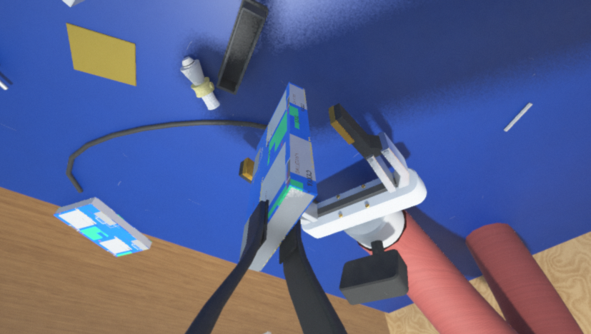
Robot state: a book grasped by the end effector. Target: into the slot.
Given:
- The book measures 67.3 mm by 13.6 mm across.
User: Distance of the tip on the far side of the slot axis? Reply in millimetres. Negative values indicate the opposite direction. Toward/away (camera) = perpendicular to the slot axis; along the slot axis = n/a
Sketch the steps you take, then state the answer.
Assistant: Tip at (279, 119), slot at (238, 55)
Gap along the axis ≈ 39.1 mm
Pushed straight in, it lands at (278, 97)
Its miss has a component of 35.4 px away from the camera
Scale that way ≈ 1.05 px/mm
Offset = 35.4 / 1.05 = 33.7 mm
=> 33.7
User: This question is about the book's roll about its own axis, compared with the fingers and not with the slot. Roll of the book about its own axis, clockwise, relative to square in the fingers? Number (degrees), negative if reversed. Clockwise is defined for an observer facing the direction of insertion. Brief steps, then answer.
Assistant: Across its tip, its midline runs from (272, 116) to (285, 122)
Square in the fingers, that would run from (272, 116) to (285, 122)
So it's rolled about 0°
=> 0
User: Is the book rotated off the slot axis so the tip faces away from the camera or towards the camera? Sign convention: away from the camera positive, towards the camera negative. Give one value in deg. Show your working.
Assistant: If it were straight, the book would be seen about 33° from end-on
It's seen about 28° from end-on
Its back end leans 33 - 28 = 5° towards the camera, so its tip points away from the camera
=> 5
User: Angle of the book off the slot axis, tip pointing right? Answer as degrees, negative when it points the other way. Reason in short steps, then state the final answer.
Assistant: Tip at (279, 119)
50 mm back along its center line: (277, 152)
If it were straight, that would be at (279, 157)
The difference has a component of 2.9 px left
At about 1.39 px/mm, that's 2.9 / 1.39 = 2.1 mm
Its back end leans asin(2.1 / 50) = 2° that way, so its tip points right
=> 2
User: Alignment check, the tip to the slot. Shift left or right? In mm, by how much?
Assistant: 39.6 mm left
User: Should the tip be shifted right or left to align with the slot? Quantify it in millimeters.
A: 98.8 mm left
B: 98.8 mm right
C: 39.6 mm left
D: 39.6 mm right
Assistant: C
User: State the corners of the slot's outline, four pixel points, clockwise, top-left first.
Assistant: (244, 11), (262, 20), (234, 92), (218, 86)
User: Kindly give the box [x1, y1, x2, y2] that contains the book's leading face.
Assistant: [257, 82, 303, 151]
